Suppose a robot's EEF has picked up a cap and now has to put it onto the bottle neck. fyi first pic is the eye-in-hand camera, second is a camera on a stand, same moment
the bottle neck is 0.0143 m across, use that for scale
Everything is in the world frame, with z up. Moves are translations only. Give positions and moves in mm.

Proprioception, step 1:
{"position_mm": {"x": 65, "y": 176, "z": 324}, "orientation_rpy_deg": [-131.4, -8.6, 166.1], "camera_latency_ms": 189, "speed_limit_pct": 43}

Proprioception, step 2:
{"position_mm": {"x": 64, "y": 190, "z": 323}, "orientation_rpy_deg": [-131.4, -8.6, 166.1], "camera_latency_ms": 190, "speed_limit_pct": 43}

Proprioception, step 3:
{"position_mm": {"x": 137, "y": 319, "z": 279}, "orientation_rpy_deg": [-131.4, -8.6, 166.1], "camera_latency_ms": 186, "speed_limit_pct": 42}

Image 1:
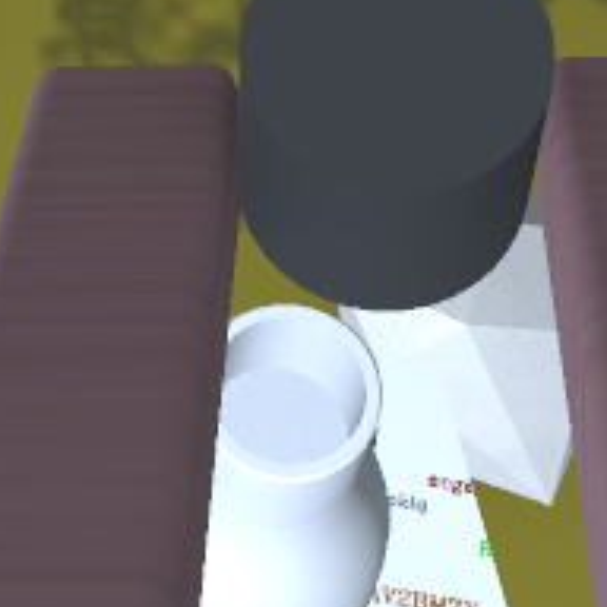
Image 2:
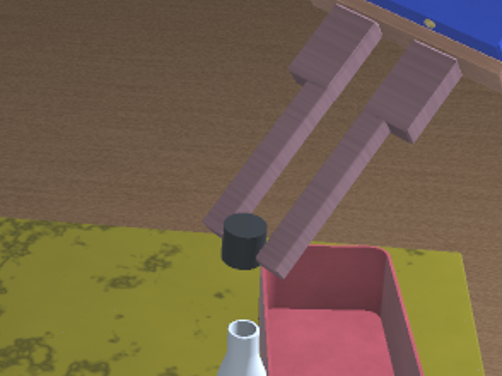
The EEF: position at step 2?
{"x": 64, "y": 190, "z": 323}
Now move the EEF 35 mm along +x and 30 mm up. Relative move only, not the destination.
{"x": 35, "y": 0, "z": 30}
